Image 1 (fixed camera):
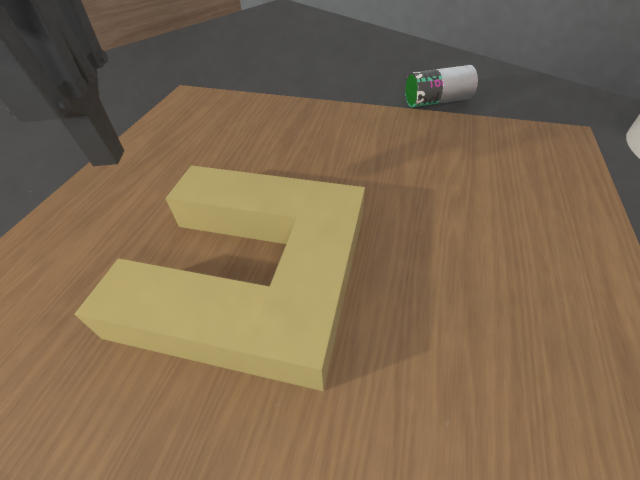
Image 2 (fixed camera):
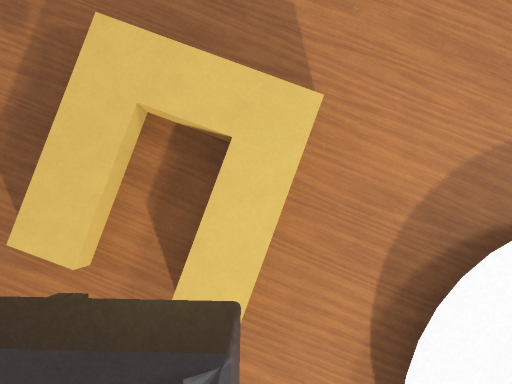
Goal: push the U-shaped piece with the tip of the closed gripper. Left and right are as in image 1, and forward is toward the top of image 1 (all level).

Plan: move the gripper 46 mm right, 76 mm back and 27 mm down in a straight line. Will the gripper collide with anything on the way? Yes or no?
No
